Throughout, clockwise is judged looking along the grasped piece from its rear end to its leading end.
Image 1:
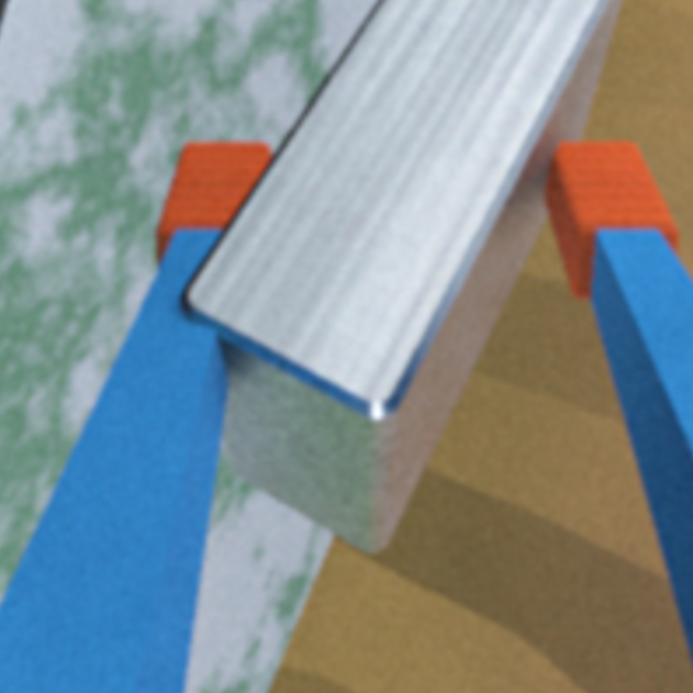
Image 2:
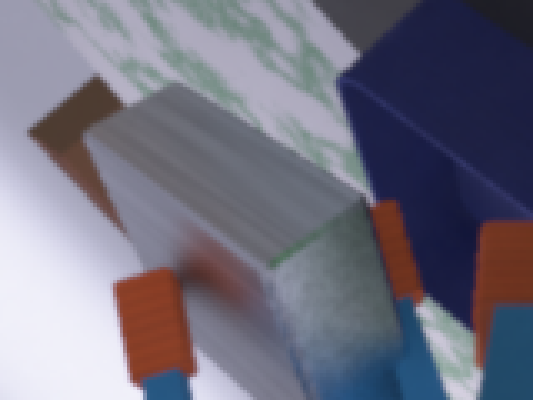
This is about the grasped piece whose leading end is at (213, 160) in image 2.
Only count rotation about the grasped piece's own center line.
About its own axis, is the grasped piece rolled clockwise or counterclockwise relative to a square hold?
clockwise
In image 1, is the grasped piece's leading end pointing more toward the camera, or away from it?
away
